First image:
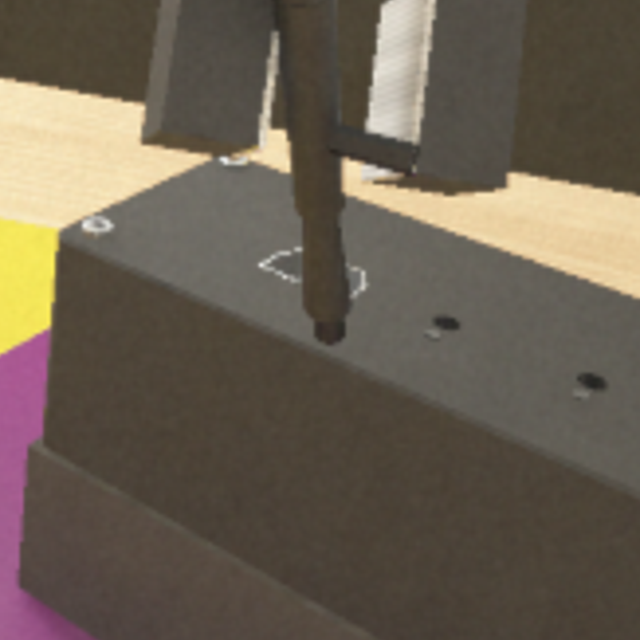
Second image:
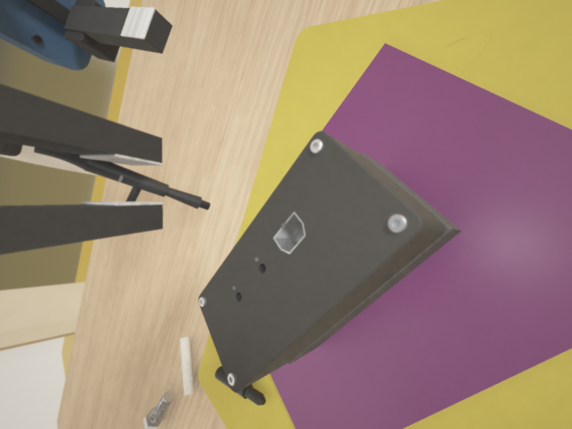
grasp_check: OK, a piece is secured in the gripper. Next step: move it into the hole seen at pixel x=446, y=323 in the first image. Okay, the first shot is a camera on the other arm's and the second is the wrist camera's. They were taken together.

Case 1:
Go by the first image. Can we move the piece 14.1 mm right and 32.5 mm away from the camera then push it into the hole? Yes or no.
No. Swing the piece's back end 9 deg right and 15 deg away from the camera, pivoting on its leading end. Then make that move, and push it straight in.
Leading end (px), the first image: (329,334)
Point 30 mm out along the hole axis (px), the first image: (485,126)
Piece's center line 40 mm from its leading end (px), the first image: (306,38)
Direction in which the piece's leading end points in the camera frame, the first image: [0.14, 0.85, 0.51]
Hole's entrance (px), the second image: (262,268)
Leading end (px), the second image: (208,206)
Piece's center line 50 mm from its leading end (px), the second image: (71,156)
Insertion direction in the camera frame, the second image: [0.65, 0.08, 0.75]
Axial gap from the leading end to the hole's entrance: 12.5 mm
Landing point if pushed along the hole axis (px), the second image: (231,209)
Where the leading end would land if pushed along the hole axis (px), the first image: (315,425)
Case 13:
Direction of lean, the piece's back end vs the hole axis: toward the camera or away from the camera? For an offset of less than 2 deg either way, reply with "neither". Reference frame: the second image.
Away
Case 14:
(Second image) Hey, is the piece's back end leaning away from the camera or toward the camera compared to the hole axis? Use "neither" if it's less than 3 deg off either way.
Away
